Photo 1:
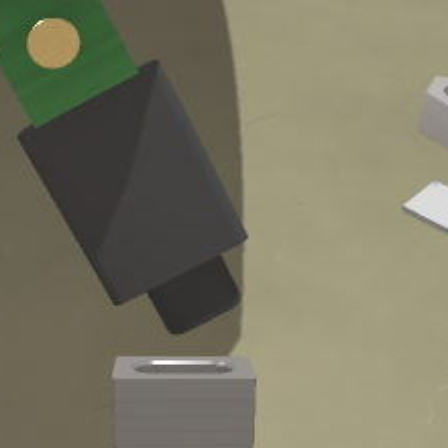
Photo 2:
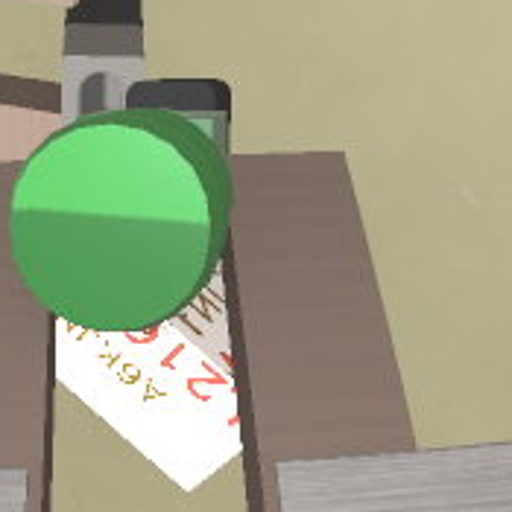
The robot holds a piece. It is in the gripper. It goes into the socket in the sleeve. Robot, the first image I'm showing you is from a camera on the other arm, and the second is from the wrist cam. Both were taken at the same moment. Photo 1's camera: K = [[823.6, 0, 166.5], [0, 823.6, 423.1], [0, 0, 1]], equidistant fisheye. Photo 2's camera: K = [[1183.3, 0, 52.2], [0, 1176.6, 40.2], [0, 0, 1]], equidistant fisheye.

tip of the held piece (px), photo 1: [206, 315]
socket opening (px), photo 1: [183, 366]
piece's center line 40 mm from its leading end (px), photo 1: [69, 65]
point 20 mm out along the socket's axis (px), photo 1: [184, 211]
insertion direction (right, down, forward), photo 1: [0.00, 0.95, 0.33]
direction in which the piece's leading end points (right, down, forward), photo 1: [0.45, 0.77, 0.45]
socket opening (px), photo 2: [101, 115]
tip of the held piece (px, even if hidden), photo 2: [198, 154]
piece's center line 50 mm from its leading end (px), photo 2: [150, 194]
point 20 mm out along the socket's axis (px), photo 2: [99, 197]
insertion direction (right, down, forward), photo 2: [0.05, -0.44, 0.90]
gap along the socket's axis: 4 mm
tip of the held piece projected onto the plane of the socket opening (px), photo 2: [196, 139]
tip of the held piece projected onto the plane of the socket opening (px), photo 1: [205, 343]
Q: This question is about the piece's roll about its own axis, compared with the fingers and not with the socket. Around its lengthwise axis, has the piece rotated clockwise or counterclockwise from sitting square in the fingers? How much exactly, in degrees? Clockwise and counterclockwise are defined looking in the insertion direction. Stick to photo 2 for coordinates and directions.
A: clockwise, 2.6°
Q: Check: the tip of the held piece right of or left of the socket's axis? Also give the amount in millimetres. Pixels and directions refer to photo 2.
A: right, 13 mm
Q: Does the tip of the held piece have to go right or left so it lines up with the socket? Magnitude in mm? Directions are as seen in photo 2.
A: left, 13 mm
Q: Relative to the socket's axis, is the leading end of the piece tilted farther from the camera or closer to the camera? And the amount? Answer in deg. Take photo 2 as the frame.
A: farther, 28.0°
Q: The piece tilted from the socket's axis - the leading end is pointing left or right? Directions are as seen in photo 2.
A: right
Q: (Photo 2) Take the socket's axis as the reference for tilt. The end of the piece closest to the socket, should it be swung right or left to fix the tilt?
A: It should be swung left.
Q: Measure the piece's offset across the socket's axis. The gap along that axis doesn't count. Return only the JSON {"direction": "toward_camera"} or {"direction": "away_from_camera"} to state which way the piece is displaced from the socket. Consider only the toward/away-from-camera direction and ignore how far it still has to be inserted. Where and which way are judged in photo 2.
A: {"direction": "away_from_camera"}
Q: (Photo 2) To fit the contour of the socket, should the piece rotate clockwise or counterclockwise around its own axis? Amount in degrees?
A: clockwise, 2.8°
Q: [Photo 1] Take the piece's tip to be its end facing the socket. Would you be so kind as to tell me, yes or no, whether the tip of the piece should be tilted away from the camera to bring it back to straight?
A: No
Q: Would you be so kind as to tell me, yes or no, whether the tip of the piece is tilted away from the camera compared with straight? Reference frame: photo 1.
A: Yes
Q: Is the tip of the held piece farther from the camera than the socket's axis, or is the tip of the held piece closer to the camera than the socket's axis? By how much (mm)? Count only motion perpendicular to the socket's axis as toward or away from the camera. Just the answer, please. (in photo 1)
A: farther, 13 mm
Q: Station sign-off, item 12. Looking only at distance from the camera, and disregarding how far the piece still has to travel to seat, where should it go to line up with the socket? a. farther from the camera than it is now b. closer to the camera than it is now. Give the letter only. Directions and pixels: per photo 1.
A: b
